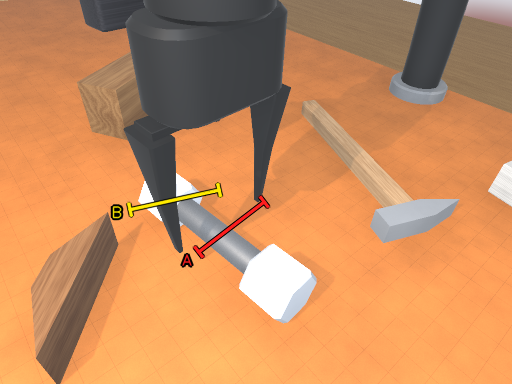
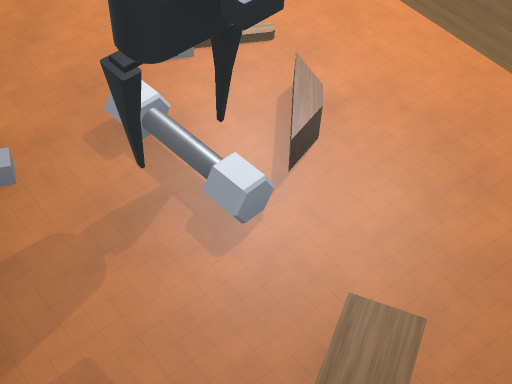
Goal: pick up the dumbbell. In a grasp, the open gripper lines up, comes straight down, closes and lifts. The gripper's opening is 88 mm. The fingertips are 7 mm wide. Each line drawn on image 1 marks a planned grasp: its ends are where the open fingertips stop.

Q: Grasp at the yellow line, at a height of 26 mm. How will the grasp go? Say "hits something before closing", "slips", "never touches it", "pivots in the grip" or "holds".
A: slips

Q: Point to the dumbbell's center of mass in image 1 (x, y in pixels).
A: (218, 235)
